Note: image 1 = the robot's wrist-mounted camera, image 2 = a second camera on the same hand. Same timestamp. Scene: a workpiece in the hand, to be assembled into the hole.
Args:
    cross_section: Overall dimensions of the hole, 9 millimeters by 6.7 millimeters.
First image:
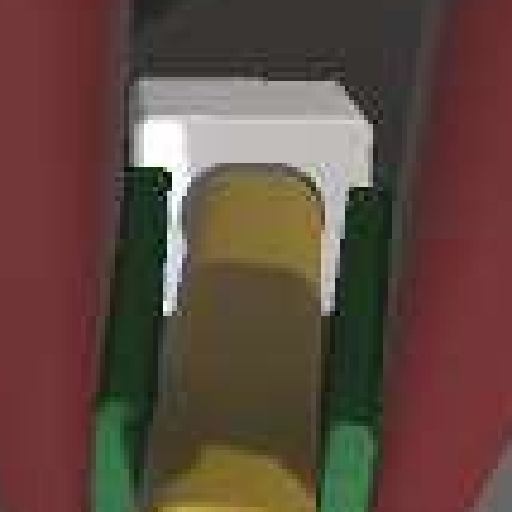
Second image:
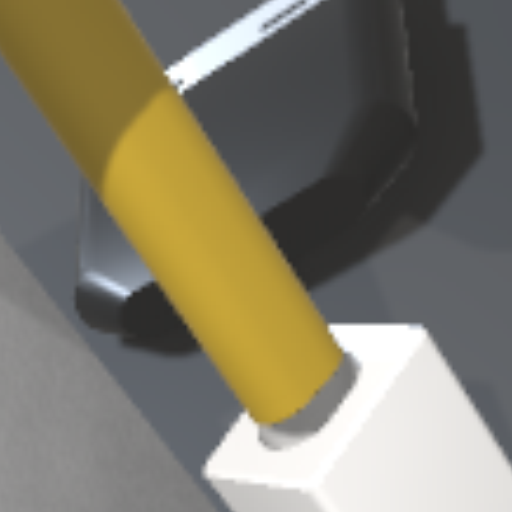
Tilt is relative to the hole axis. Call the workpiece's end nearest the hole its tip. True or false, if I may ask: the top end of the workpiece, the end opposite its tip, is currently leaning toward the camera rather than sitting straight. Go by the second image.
False

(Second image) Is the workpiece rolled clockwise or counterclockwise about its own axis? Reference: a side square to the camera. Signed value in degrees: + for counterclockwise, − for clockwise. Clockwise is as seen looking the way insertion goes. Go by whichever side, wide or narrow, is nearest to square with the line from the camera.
27

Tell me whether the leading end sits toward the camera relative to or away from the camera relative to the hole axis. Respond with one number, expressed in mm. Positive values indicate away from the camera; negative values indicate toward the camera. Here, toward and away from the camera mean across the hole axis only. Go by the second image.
0

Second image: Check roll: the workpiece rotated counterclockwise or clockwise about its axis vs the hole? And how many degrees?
4° clockwise
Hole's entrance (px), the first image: (252, 217)
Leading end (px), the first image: (256, 217)
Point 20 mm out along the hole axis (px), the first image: (270, 267)
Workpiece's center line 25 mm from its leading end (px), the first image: (246, 318)
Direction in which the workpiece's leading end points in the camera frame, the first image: [0.09, -0.38, 0.92]
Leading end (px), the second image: (298, 386)
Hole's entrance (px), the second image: (308, 400)
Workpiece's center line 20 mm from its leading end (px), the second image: (150, 163)
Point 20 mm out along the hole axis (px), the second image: (165, 196)
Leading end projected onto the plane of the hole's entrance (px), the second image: (309, 402)
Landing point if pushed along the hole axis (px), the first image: (254, 213)
